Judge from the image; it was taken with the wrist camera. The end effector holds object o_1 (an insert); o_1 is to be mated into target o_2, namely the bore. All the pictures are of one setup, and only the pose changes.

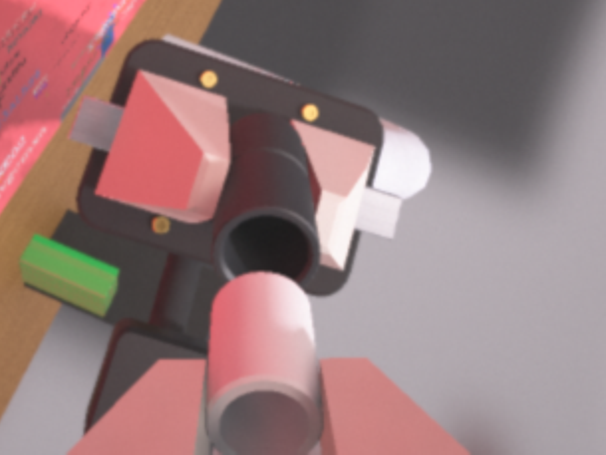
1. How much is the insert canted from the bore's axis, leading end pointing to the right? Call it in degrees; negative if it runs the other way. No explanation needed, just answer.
-0.3
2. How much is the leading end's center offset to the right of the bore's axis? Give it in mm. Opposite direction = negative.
-1.2
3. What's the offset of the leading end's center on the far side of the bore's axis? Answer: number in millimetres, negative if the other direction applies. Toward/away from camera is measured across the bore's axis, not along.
-11.8
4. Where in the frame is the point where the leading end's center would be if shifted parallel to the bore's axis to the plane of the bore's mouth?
[258, 203]

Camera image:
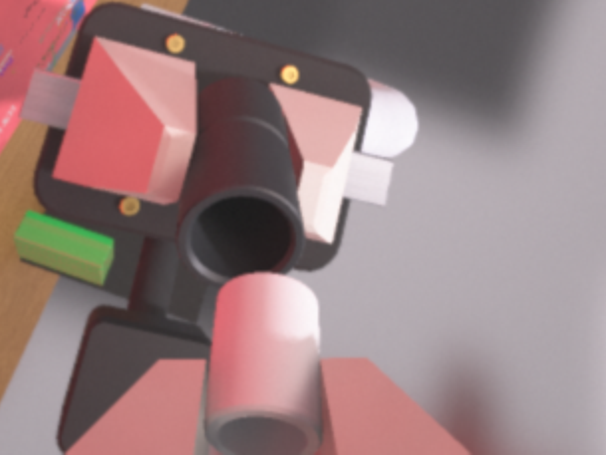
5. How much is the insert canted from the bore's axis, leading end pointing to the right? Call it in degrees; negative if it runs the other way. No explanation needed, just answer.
+6.6
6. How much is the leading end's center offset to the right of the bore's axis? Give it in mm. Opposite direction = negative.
+3.4
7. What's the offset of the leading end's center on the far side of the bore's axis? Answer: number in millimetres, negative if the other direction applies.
-0.5
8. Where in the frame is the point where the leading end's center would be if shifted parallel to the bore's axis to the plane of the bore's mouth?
[261, 237]

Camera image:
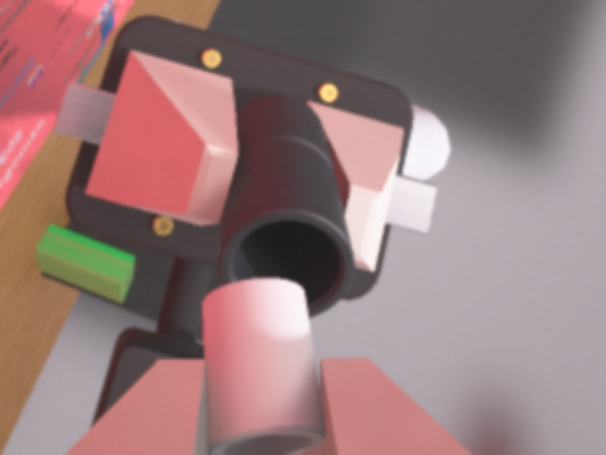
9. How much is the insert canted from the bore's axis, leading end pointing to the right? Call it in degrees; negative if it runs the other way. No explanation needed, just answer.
-4.7
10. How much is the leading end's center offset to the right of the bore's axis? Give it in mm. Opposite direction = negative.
-5.1
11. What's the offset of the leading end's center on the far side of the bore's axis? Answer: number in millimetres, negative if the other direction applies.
-2.9
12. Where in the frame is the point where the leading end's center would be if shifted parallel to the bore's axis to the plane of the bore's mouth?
[253, 255]

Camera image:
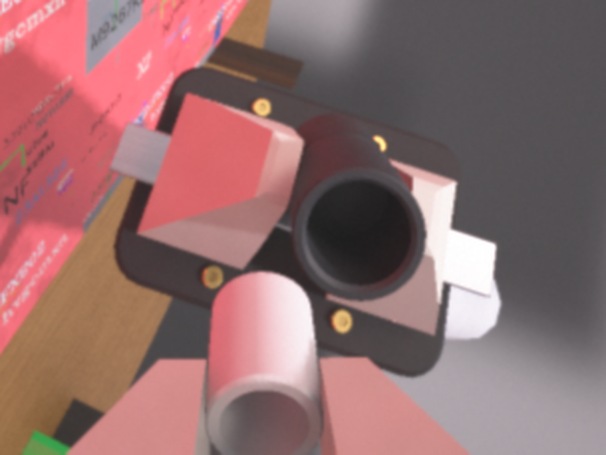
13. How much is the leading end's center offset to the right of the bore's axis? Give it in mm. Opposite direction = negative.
-16.7
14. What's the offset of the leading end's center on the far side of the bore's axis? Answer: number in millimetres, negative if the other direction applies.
+5.6
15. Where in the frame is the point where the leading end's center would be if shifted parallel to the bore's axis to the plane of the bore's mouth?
[262, 283]

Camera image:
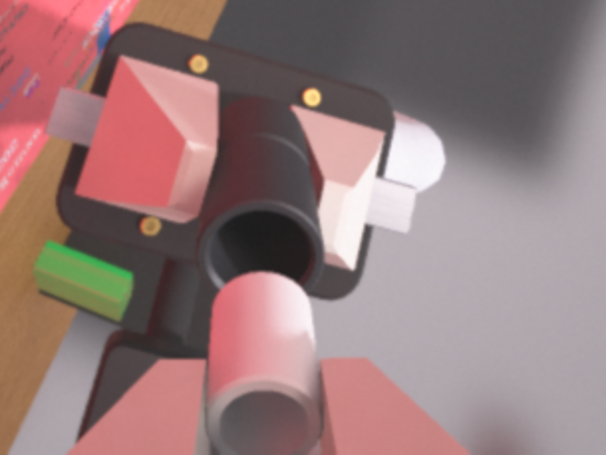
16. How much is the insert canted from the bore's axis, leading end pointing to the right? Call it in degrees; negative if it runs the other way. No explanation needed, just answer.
0.0
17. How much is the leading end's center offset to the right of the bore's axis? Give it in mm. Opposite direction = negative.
0.0
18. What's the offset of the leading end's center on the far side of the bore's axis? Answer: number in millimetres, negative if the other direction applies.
0.0
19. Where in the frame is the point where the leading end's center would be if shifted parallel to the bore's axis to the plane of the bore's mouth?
[260, 257]

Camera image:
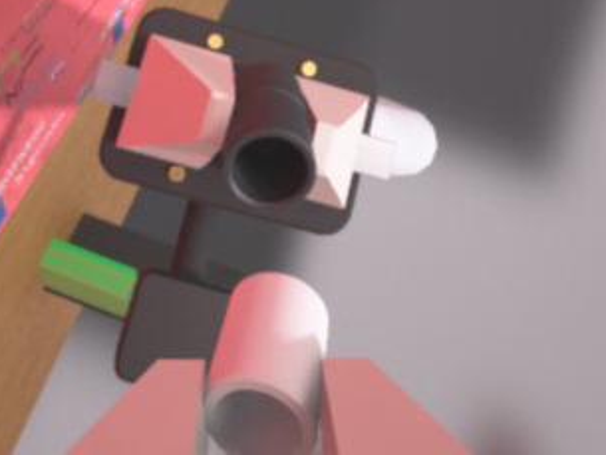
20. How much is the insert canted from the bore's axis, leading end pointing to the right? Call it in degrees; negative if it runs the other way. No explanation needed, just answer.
+11.6
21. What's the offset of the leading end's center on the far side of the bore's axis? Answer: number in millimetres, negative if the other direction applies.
-5.7
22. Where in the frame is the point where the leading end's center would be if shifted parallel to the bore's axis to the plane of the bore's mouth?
[268, 149]

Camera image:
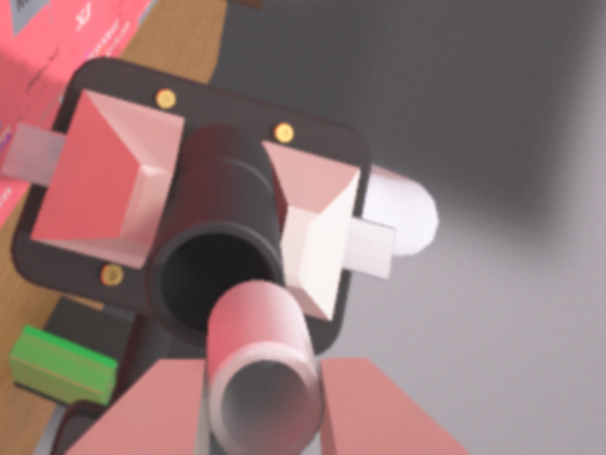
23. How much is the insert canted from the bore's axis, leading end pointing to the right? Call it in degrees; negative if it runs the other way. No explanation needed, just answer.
-1.9
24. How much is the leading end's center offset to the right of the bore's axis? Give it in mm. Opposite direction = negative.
+6.3
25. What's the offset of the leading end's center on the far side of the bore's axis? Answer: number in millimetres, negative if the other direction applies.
+4.7
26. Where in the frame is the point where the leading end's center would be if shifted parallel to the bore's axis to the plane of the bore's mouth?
[256, 315]

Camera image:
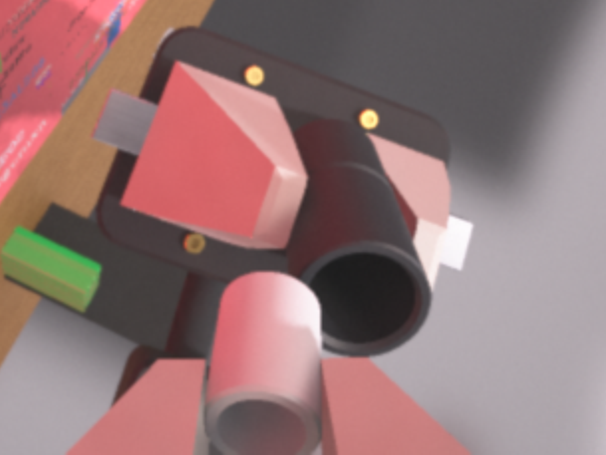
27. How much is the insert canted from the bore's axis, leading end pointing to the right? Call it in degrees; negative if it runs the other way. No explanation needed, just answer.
+6.3
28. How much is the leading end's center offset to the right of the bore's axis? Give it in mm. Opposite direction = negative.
-13.7
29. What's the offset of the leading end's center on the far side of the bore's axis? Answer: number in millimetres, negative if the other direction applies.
-4.3
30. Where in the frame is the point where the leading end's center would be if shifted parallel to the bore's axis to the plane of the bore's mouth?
[269, 289]
